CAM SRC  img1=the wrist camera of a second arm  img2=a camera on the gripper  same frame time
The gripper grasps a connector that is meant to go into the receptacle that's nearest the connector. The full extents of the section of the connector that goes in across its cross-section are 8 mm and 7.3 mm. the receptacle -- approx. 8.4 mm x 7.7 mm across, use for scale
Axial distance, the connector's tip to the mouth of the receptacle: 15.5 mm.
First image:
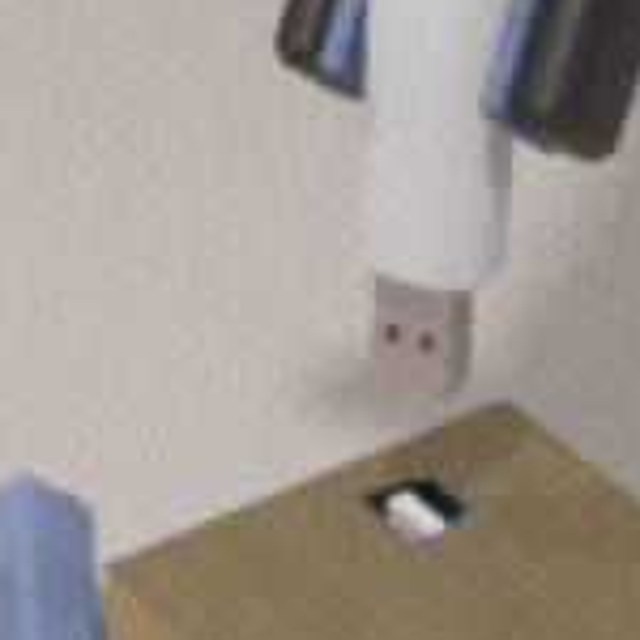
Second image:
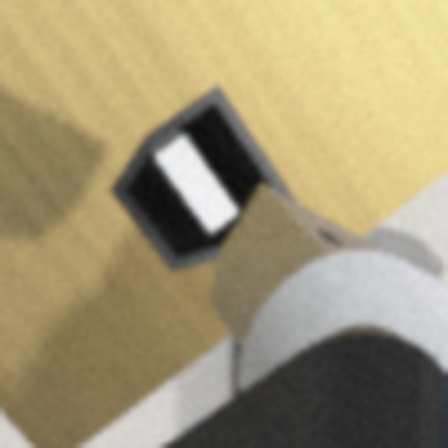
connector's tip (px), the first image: [425, 374]
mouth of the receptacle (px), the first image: [418, 506]
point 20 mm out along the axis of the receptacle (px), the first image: [426, 334]
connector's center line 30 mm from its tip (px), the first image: [441, 80]
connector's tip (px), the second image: [283, 267]
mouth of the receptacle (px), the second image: [201, 188]
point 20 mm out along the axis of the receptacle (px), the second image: [313, 294]
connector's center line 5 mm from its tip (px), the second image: [314, 303]
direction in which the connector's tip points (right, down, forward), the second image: [-0.48, -0.43, 0.77]
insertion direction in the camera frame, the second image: [-0.49, -0.37, 0.79]
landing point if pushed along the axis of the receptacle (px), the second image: [200, 188]
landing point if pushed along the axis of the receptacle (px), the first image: [418, 506]
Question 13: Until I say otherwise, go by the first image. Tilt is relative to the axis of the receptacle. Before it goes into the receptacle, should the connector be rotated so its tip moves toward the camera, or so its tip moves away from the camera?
It should be rotated so its tip moves away from the camera.
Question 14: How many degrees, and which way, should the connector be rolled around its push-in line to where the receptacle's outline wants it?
25° clockwise.
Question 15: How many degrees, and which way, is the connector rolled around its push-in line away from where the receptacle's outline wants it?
25° counterclockwise.
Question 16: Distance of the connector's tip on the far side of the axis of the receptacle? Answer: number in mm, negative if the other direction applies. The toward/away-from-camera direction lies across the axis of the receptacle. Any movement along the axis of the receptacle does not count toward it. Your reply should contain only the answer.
0.0
